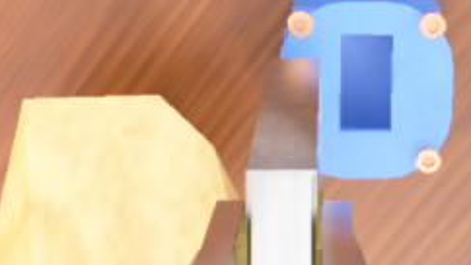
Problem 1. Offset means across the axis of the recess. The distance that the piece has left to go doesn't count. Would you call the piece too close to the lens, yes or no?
No
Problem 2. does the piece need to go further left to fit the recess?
no
